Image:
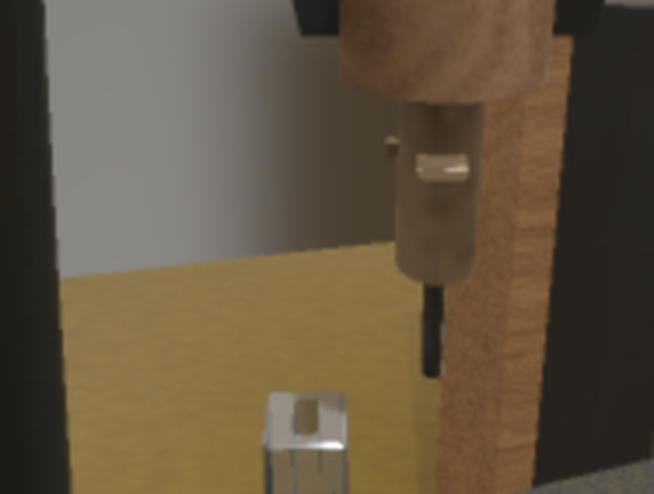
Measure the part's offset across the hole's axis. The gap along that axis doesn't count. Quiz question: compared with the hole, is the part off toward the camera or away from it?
Away from it

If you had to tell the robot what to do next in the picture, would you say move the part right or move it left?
I'd say move it left.

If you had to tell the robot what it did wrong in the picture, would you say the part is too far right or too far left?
I'd say it's too far right.

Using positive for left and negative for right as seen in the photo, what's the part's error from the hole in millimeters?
-14.4 mm

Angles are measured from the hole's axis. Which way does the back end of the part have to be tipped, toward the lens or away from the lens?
Away from the lens
